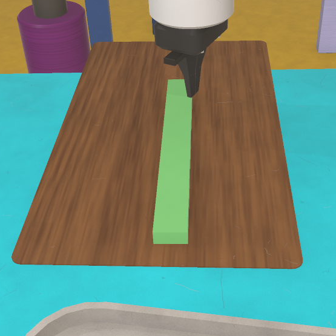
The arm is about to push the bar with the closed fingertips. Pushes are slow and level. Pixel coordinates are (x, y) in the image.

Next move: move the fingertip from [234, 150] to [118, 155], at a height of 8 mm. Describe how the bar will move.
It slides, and turns clockwise by about 30° (seen from above).
